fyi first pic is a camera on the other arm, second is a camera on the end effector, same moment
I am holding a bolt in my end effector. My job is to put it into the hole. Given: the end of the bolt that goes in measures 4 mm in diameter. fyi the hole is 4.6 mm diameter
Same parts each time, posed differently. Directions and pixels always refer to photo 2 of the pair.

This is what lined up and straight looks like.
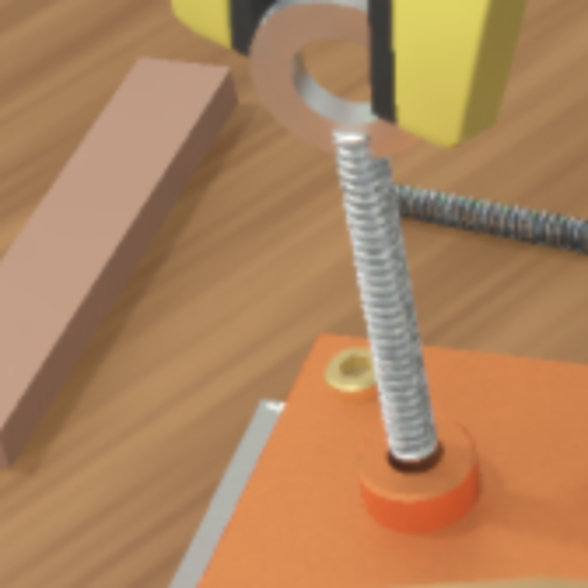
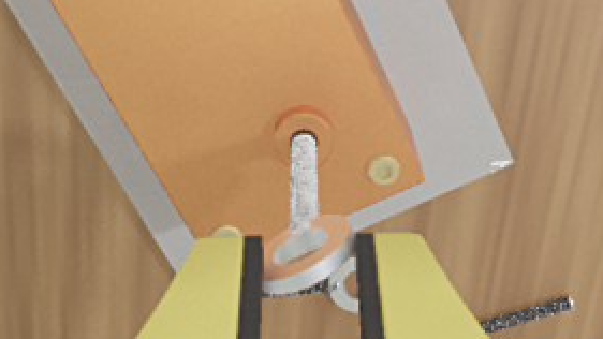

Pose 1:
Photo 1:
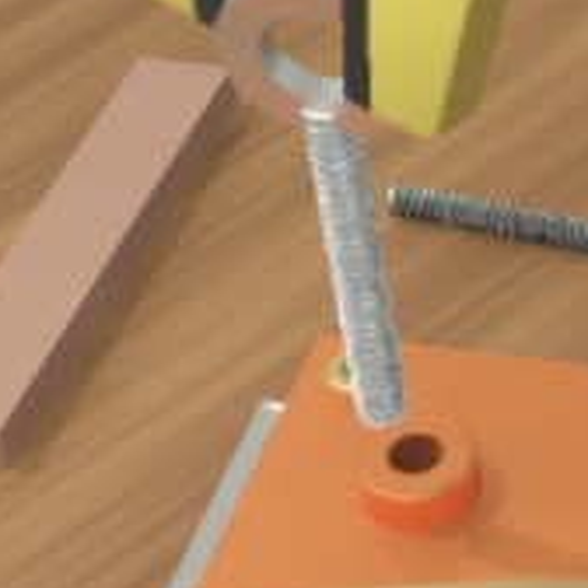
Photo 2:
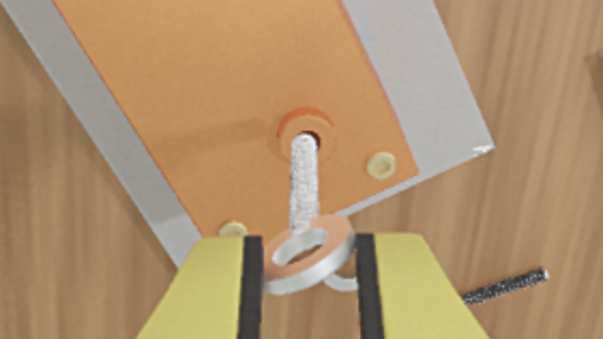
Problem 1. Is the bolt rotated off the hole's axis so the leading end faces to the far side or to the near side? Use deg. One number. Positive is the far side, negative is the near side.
4

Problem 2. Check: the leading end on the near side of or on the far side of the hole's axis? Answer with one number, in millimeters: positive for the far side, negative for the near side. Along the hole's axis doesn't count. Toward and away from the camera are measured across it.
-3.6

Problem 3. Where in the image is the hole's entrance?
(307, 143)

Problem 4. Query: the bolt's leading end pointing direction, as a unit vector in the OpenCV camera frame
[-0.04, -0.45, 0.89]
